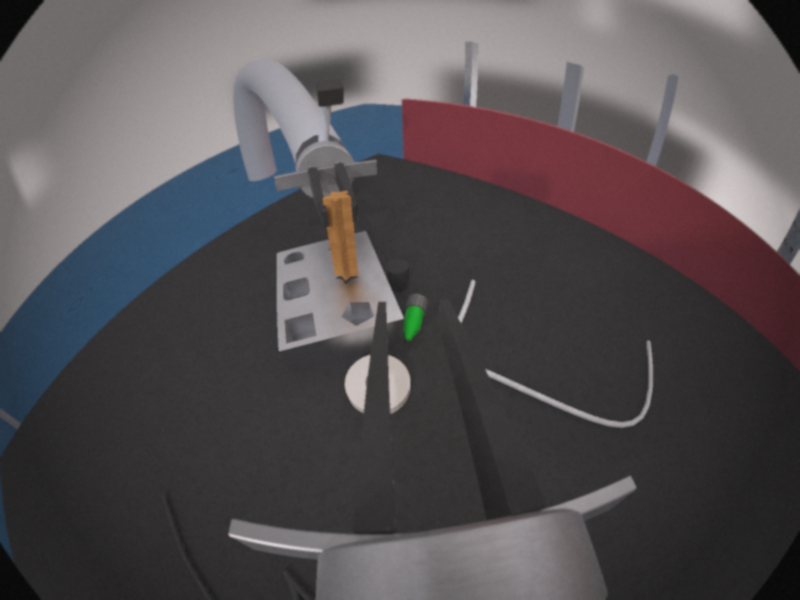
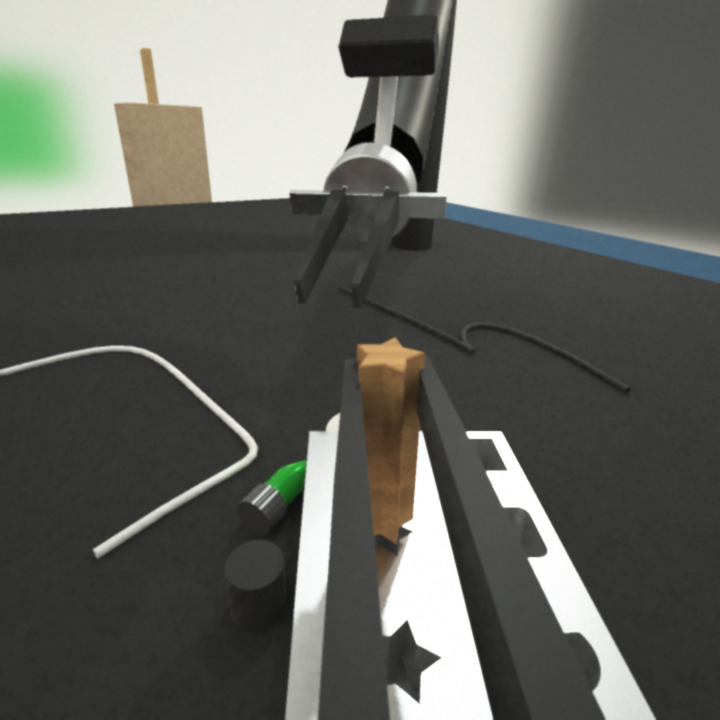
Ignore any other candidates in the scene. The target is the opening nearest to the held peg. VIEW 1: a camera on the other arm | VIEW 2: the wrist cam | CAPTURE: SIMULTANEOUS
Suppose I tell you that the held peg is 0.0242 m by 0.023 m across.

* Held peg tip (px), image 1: (347, 273)
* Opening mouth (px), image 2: (384, 531)
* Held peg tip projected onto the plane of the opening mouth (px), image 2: (383, 529)
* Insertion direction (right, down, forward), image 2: [-0.04, 0.89, 0.46]
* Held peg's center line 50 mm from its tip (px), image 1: (341, 229)
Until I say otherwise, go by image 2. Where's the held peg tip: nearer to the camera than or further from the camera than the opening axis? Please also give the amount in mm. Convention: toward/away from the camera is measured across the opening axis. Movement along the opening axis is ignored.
Further, 1.5 mm
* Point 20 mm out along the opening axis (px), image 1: (344, 260)
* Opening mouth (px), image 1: (347, 275)
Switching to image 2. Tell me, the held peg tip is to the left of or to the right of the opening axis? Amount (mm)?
Left, 0.5 mm
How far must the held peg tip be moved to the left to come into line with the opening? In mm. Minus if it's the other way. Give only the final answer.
-0.5
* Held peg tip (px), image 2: (384, 521)
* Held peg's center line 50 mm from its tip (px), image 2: (386, 431)
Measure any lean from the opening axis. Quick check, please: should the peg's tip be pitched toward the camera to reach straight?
Yes
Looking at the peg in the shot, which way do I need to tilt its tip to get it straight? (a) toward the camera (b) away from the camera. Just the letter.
a
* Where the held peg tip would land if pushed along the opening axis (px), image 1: (347, 276)
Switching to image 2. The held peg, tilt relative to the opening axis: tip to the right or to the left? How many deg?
Right, 3°
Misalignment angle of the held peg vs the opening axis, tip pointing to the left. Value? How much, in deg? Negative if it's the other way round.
-3
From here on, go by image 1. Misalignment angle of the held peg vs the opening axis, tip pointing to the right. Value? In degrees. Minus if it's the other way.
-3
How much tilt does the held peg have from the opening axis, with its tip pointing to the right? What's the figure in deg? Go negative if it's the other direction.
-3
